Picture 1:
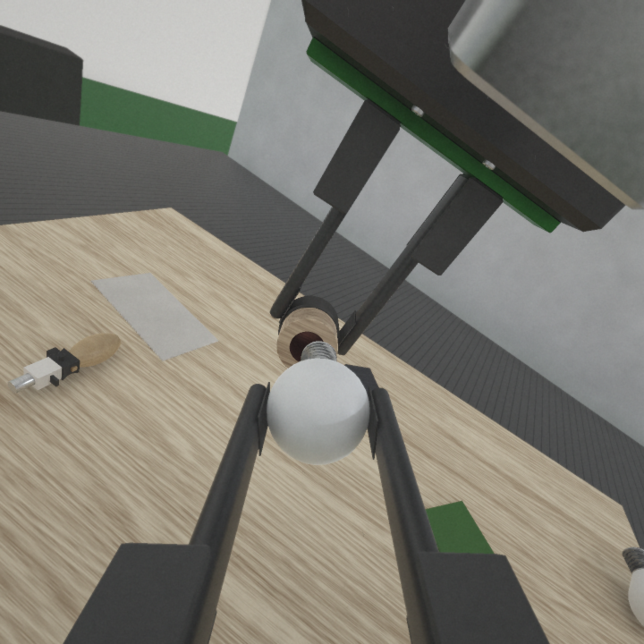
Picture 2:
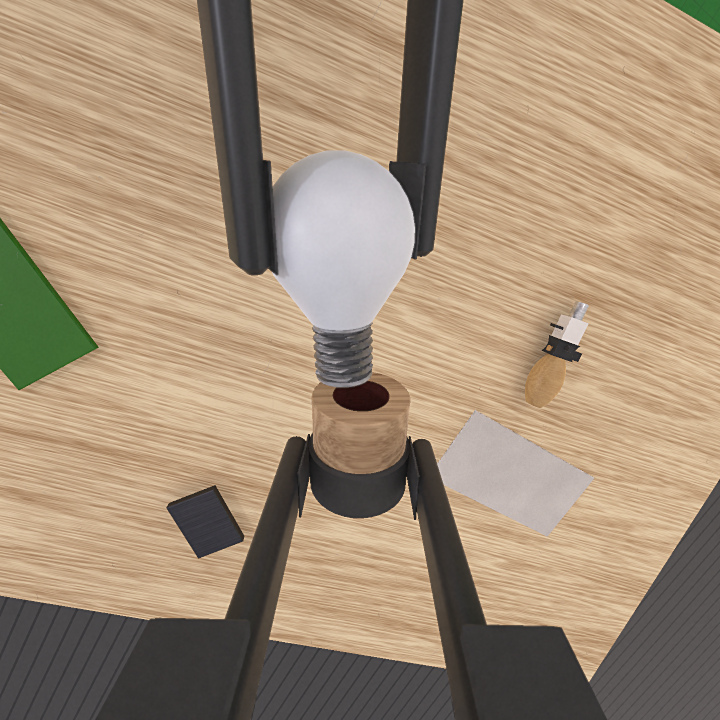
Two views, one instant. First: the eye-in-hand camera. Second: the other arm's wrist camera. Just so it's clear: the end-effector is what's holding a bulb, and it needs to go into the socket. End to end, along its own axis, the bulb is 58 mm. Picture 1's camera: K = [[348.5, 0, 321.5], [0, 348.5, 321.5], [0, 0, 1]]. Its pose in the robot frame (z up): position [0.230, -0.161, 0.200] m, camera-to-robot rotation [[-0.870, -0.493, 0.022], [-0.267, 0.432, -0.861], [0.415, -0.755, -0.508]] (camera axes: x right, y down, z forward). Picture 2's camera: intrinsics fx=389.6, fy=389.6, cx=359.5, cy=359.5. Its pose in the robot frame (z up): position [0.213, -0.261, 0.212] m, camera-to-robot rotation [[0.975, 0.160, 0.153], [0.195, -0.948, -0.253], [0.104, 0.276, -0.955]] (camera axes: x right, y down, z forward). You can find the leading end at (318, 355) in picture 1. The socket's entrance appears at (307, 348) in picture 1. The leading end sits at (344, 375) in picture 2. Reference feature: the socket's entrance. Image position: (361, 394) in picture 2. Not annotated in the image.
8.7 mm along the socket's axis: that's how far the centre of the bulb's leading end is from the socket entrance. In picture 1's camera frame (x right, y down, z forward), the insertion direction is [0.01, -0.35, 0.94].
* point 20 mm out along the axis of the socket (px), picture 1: (305, 366)
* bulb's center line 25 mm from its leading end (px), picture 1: (318, 387)
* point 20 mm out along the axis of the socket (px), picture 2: (363, 336)
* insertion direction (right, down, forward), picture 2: [-0.03, 0.88, 0.47]
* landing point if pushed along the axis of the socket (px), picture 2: (344, 399)
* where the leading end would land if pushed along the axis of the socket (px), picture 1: (319, 348)

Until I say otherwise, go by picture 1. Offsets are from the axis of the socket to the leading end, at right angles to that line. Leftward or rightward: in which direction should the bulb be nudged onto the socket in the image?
Leftward

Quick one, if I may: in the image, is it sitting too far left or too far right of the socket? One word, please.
right

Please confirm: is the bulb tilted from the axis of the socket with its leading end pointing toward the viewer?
yes

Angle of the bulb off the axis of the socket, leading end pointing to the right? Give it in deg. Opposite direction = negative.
-1

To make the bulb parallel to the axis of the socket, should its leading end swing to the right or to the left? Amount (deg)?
1 degree right
